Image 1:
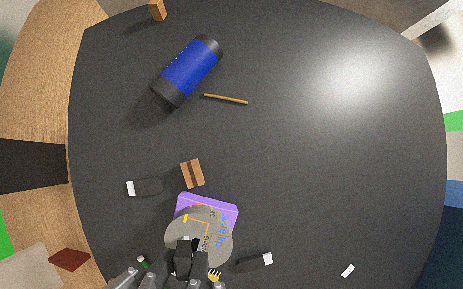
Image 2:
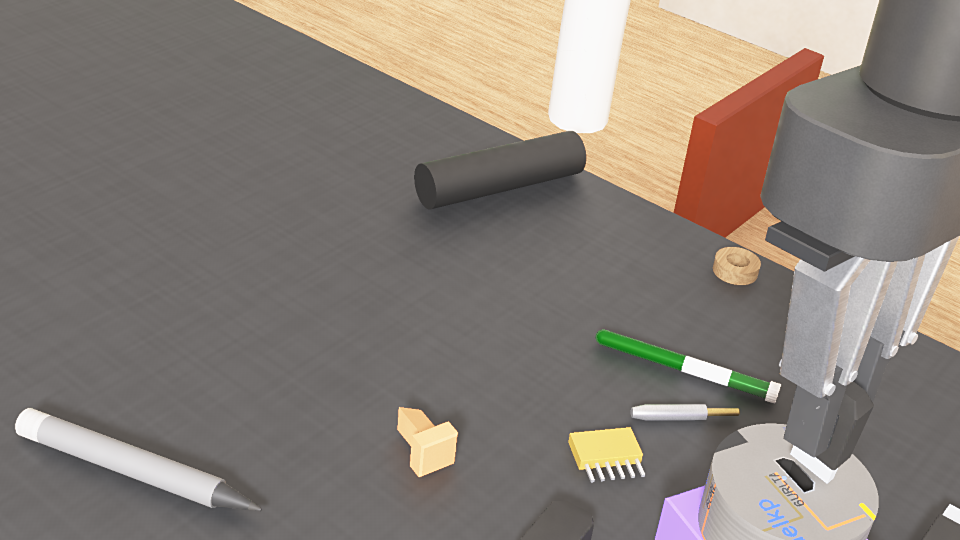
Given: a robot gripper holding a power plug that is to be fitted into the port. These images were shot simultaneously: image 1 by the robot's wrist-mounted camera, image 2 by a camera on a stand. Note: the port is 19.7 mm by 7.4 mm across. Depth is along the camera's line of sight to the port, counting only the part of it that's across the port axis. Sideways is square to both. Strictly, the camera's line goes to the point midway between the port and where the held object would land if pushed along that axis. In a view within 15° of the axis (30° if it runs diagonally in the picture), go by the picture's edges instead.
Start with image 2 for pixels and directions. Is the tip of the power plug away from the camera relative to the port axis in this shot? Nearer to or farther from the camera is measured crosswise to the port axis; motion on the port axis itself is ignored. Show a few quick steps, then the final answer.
Image 2: leading end at [813, 464], port at [796, 474]
Image 1: leading end at [185, 244], port at [194, 246]
Let g be the gap along the axis, d the offset away from image 2's camera, and s the offset to the right in image 2
s ≈ 5.3 mm
In image 2 it looks 6.1 mm out along the axis: 0.74 g + 0.67 d = 6.1
In image 1 it looks -8.2 mm across the axis (right is positive): -0.78 d - 0.63 s = -8.2
Solving: g = 2.6 mm, d = 6.2 mm
Answer: Yes

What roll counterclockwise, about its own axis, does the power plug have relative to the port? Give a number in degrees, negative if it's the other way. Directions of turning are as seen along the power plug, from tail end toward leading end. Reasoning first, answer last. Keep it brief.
Across its leading end, its midline runs from [795, 450] to [832, 479]
Matched to the port, that would run from [799, 447] to [827, 482]
So it's rolled about 16° counterclockwise
Answer: 16

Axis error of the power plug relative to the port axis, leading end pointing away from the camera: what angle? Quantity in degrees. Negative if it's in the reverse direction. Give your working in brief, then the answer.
If it were straight, the power plug would be seen about 49° from end-on
It's seen about 40° from end-on
Its tail end leans 49 - 40 = 9° toward the camera, so its leading end points away from the camera
Answer: 9
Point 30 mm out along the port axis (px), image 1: [189, 263]
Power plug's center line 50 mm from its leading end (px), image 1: [182, 272]
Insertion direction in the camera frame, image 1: [-0.07, 0.05, 1.00]
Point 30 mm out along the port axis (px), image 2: [814, 421]
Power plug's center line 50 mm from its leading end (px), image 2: [845, 389]
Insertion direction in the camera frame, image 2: [-0.08, 0.80, 0.59]
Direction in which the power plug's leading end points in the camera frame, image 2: [-0.05, 0.70, 0.71]
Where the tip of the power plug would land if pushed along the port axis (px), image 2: [812, 469]
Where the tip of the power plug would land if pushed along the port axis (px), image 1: [186, 243]
